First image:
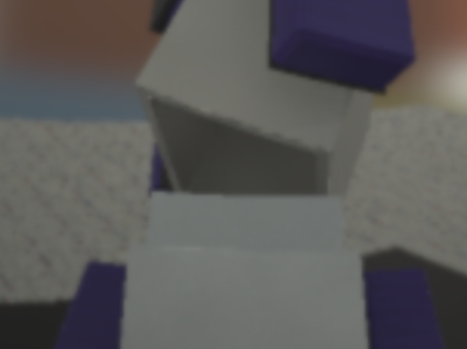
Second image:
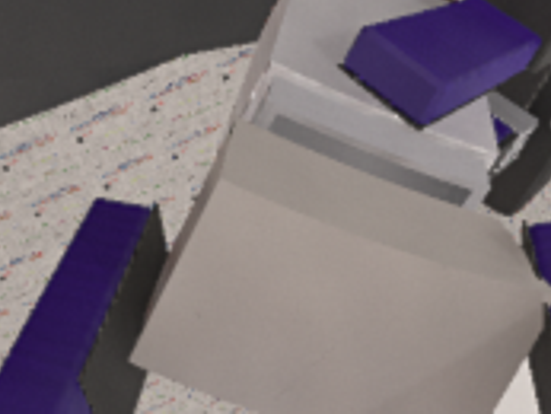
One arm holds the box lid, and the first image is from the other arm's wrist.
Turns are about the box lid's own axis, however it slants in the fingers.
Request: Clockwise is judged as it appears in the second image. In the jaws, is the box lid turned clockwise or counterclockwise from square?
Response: Clockwise
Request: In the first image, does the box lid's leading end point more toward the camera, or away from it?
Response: Toward
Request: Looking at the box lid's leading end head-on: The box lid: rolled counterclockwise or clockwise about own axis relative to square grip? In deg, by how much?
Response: 24.7° counterclockwise
